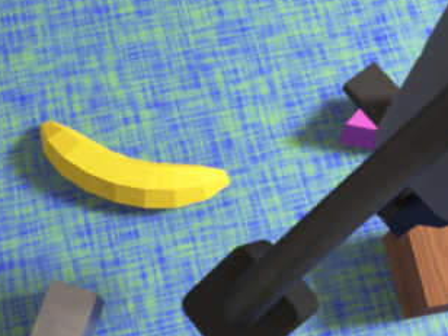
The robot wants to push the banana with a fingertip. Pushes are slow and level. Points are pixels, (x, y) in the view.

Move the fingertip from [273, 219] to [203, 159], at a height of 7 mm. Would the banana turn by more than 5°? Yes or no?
Yes
